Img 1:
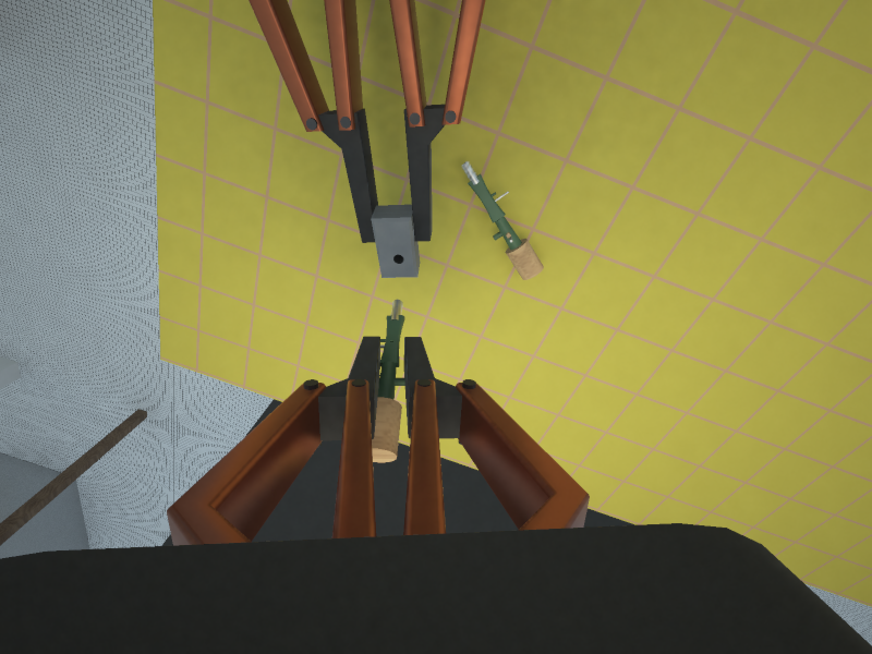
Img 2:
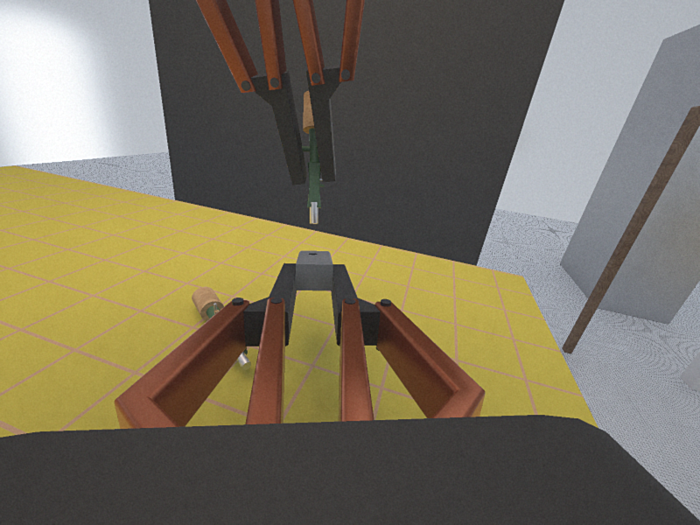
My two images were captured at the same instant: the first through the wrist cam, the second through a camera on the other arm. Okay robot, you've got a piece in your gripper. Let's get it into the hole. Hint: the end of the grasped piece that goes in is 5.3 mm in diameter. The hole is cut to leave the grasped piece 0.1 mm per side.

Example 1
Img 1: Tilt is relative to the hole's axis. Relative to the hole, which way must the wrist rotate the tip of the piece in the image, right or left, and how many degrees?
Right, 3 degrees
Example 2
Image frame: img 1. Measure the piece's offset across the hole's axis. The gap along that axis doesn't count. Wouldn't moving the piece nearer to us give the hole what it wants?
Yes
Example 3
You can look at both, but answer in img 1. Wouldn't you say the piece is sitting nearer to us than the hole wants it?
No
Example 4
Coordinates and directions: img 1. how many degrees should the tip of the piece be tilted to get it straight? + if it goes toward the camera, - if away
-9°
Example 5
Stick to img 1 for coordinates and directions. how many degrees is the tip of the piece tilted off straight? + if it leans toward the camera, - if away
+9°
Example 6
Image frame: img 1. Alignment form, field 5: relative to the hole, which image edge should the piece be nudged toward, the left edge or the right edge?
Left edge
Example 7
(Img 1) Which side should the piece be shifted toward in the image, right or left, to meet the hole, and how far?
Left, 4.4 mm
